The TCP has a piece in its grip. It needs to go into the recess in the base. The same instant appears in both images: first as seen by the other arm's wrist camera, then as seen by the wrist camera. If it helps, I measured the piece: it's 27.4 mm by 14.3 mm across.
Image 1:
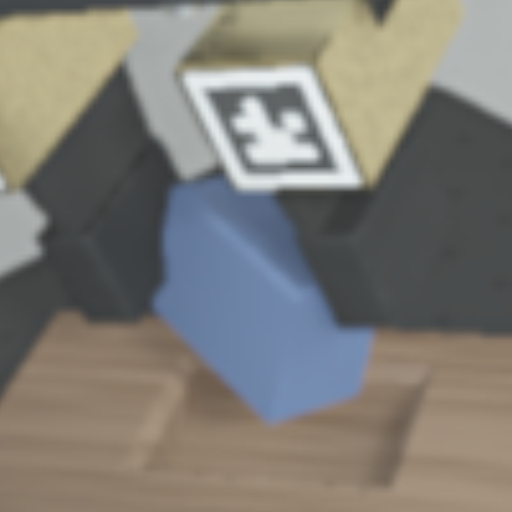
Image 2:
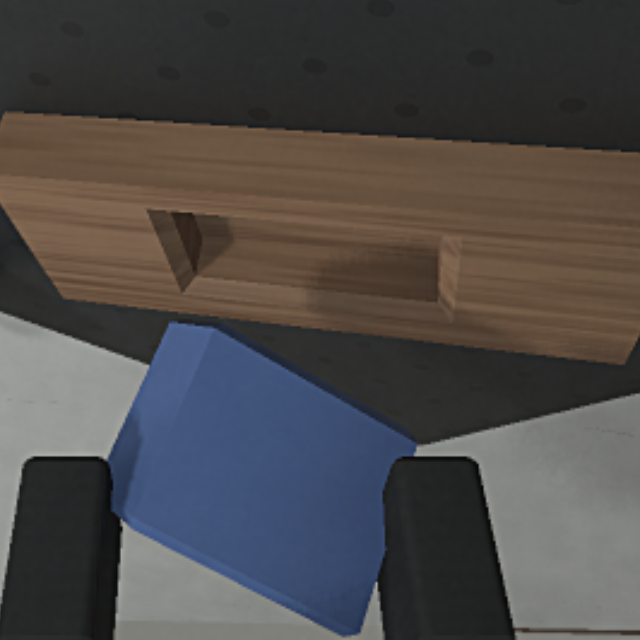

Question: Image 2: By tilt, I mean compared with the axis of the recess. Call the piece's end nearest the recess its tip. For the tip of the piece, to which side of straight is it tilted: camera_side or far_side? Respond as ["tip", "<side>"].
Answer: ["tip", "camera_side"]
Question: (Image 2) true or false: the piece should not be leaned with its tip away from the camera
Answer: false
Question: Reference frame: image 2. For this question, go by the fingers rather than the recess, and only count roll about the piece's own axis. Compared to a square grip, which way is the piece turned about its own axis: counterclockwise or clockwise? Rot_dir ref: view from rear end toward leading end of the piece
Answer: Clockwise
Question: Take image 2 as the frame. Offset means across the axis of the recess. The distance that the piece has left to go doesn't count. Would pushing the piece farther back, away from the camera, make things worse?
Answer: No
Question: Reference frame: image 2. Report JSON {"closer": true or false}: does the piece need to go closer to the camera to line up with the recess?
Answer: {"closer": false}
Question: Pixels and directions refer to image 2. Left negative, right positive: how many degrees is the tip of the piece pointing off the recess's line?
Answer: 15°
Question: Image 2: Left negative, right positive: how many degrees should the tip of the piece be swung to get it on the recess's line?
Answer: -15°
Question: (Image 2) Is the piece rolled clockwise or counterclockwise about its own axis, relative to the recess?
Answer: Clockwise
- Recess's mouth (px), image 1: (281, 415)
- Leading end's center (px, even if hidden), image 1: (252, 356)
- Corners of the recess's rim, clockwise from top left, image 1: (192, 358), (418, 373), (381, 478), (138, 459)
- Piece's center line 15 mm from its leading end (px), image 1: (271, 262)
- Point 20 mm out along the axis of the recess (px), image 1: (258, 304)
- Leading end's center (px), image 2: (292, 372)
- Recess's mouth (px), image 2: (305, 269)
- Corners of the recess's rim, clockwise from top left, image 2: (164, 218), (444, 243), (437, 316), (192, 289)
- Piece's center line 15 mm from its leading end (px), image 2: (239, 509)
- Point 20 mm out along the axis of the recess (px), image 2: (286, 433)
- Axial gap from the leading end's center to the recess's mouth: 14.5 mm
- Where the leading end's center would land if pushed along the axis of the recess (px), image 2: (305, 254)
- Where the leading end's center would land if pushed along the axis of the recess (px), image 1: (270, 435)
